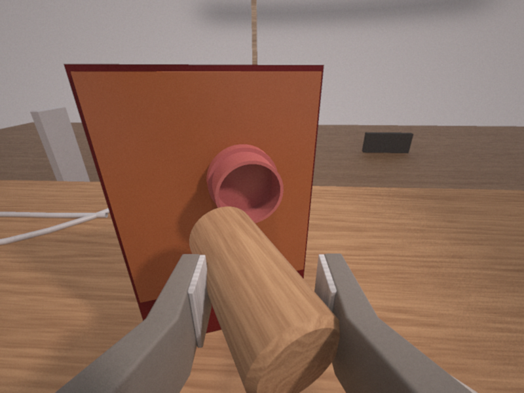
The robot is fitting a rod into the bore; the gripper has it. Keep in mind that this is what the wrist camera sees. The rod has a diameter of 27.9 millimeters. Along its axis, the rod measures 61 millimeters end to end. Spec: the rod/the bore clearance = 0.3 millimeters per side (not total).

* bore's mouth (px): [250, 194]
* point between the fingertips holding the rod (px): [262, 281]
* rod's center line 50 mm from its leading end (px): [278, 328]
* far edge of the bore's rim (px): [258, 219]
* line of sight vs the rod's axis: 38°
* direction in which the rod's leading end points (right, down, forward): [-0.45, -0.40, 0.80]
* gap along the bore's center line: 7.5 mm
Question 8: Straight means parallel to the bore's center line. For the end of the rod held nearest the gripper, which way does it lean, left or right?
right
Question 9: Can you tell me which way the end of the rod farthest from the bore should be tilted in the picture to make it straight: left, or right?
Left
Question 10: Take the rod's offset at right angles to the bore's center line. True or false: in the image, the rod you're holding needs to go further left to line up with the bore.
False
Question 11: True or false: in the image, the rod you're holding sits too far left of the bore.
True
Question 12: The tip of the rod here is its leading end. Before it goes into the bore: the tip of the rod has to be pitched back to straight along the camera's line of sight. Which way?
Away from the lens
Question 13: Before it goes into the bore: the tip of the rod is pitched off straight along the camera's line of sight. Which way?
Toward the lens
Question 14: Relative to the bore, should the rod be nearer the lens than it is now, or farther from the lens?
Nearer
